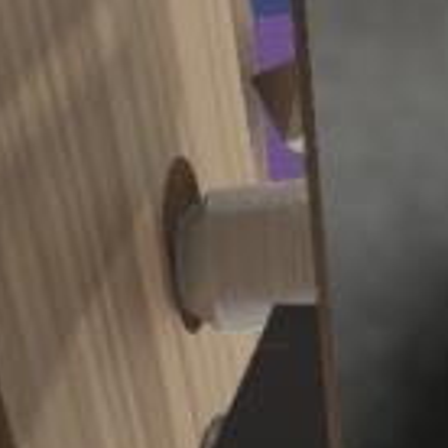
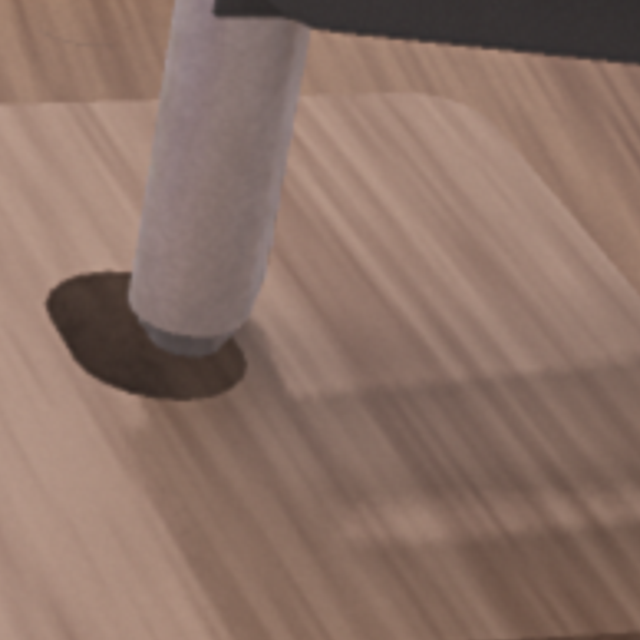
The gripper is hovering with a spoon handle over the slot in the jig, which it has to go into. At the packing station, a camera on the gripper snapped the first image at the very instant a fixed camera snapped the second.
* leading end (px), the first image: (183, 265)
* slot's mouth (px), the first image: (188, 244)
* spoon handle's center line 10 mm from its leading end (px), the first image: (276, 254)
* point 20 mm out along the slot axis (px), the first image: (367, 234)
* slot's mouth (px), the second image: (145, 334)
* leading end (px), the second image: (190, 324)
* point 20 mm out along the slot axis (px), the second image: (186, 112)
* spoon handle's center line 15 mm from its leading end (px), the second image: (218, 165)
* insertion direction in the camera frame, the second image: [-0.07, 0.81, 0.58]
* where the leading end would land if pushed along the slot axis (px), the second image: (189, 329)
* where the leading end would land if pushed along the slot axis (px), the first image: (179, 265)
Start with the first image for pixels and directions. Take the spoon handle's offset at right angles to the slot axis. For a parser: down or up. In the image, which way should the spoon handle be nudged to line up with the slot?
up
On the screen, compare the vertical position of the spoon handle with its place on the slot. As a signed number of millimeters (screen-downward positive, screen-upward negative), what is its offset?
+2.2 mm
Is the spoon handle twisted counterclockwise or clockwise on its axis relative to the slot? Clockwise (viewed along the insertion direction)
clockwise
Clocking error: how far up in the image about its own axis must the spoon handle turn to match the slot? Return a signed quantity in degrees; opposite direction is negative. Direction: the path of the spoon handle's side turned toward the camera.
-32
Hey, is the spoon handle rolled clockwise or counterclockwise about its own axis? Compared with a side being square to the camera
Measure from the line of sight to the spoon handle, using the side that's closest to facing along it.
clockwise
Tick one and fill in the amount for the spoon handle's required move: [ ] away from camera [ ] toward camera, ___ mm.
Away from camera, 3.4 mm
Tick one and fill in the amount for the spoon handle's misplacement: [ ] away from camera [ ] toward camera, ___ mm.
Toward camera, 3.4 mm
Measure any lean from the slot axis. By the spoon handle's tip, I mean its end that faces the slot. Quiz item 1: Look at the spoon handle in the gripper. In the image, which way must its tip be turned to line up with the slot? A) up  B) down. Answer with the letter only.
A
